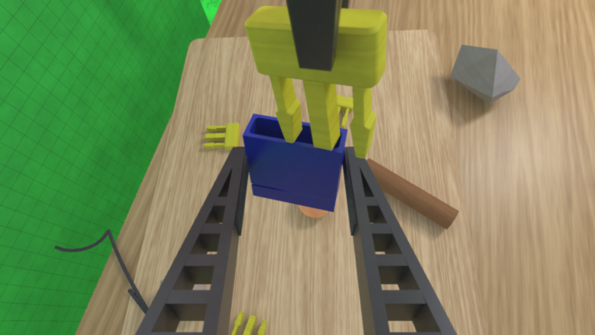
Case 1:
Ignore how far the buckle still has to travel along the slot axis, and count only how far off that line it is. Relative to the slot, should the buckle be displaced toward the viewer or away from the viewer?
Away from the viewer
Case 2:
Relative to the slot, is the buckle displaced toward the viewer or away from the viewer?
Toward the viewer
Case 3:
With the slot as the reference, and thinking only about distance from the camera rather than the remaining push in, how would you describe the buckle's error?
Closer to the camera than the target
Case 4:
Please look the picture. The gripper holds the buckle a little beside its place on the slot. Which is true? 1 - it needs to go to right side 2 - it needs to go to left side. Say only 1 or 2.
2
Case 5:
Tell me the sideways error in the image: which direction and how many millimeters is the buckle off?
Right, 10.7 mm
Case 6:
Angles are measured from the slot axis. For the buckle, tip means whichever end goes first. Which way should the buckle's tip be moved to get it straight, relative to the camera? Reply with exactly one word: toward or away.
away
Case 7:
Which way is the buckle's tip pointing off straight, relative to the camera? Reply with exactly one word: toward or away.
toward
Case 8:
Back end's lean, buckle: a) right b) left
b
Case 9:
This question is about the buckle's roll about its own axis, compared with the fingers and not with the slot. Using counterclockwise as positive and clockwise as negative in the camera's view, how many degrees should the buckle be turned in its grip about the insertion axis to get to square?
+11.2°
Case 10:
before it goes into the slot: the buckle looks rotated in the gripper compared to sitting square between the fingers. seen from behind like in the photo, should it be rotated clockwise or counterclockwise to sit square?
counterclockwise
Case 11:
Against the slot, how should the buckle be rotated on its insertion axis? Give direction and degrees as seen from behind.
Anticlockwise 11.3°
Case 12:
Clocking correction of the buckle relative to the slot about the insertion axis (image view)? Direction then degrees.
CCW 11.3 deg
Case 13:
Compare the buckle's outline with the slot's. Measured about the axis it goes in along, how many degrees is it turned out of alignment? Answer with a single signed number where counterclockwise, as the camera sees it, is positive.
-11.3 degrees
